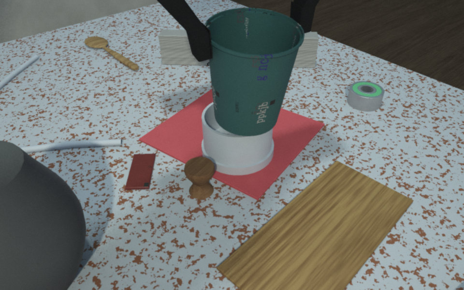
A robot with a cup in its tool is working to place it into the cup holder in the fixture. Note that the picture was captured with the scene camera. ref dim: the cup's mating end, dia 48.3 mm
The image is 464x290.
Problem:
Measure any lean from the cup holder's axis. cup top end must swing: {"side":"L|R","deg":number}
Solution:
{"side":"L","deg":4}

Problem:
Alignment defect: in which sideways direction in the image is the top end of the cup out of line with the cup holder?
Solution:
Right

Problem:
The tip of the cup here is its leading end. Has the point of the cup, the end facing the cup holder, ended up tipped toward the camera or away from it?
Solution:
Away from it

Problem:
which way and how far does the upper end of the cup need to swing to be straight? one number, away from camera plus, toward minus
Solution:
+5°

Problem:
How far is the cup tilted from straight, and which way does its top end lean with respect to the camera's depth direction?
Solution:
5 degrees, top end toward the camera

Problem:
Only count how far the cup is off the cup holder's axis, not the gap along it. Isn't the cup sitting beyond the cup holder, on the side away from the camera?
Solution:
No

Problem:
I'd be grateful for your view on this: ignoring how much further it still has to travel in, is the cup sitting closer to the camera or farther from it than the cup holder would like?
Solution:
closer

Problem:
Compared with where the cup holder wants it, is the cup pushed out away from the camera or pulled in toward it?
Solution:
Pulled in

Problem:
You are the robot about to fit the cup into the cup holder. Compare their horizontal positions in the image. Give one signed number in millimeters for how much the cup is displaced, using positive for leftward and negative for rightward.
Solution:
-6.7 mm
